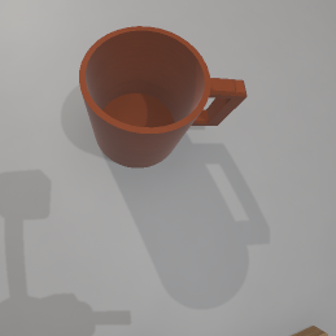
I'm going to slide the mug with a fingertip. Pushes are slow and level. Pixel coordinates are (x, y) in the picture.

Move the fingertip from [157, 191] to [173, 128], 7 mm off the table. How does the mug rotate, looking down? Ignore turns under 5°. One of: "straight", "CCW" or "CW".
CCW

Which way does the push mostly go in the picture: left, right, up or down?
up
